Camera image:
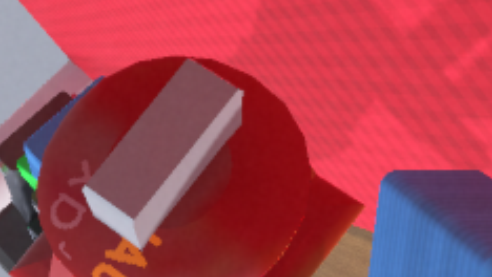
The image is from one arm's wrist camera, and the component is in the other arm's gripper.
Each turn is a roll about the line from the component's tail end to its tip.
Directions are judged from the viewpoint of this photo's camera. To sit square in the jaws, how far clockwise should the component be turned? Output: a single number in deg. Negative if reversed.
9

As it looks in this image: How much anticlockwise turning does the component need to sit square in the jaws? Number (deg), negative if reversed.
-9

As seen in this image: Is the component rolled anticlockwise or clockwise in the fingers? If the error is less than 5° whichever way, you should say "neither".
anticlockwise
